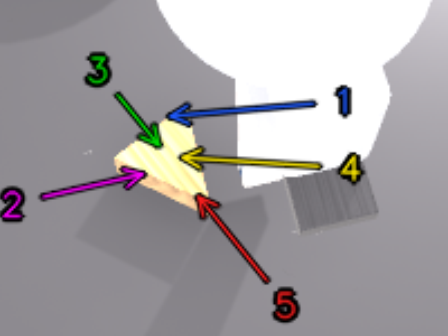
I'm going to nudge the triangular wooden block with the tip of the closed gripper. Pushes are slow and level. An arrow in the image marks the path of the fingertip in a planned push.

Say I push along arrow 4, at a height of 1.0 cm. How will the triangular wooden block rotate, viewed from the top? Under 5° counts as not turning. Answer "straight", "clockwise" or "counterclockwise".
straight
